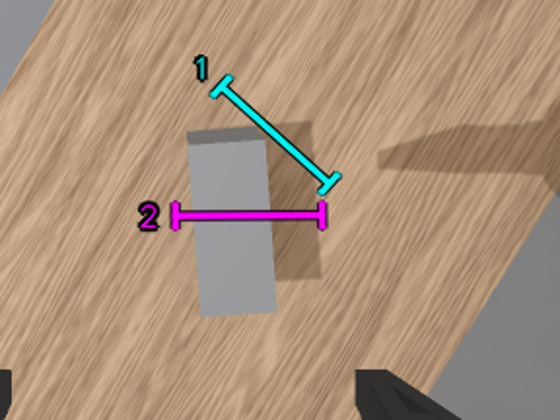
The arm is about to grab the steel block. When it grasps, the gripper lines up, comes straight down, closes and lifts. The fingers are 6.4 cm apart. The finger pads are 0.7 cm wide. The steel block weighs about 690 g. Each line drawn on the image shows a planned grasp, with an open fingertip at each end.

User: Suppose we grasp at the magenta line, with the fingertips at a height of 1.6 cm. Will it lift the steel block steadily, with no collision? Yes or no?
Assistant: Yes
